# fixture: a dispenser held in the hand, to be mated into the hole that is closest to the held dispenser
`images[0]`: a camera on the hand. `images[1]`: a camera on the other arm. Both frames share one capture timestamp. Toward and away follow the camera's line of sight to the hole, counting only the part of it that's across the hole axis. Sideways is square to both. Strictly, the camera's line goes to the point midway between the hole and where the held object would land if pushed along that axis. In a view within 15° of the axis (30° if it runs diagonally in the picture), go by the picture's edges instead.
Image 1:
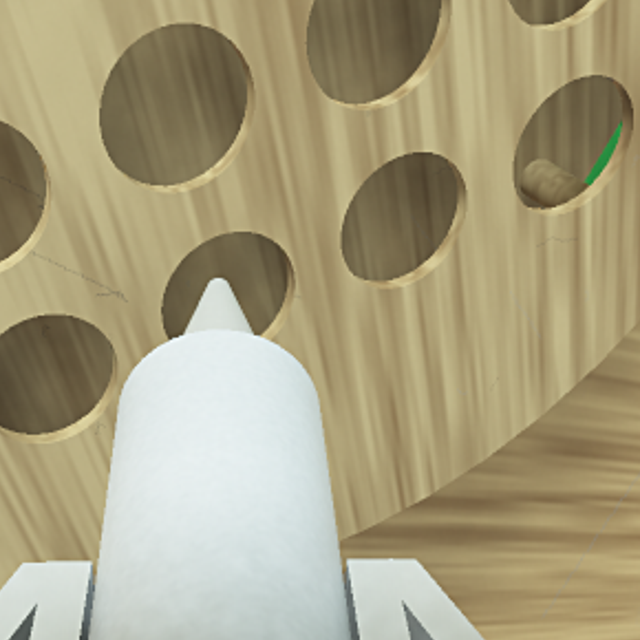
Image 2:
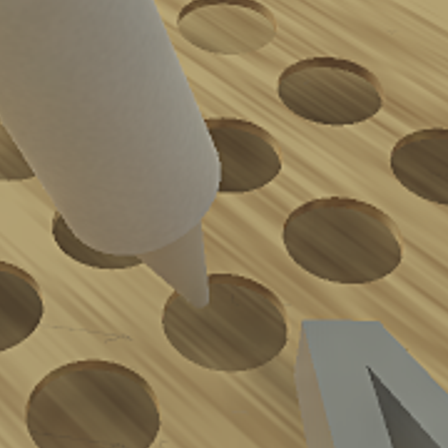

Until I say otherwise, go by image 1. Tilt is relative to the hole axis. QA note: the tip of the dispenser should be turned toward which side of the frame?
Left
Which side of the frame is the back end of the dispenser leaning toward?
Left
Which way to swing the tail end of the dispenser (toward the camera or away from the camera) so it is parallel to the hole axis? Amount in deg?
14 deg away
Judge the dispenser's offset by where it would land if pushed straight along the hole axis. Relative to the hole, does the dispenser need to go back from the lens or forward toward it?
Back from the lens, 3.4 mm.
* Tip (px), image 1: [218, 288]
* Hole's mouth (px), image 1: [229, 300]
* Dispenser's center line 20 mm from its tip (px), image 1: [218, 397]
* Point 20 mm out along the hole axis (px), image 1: [314, 400]
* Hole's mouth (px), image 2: [225, 321]
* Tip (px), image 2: [200, 299]
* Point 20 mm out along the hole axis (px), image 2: [243, 197]
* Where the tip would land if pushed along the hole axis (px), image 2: [198, 310]
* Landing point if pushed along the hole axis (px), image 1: [211, 279]
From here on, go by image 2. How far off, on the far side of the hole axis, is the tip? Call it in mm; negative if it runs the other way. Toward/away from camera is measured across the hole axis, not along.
1.0
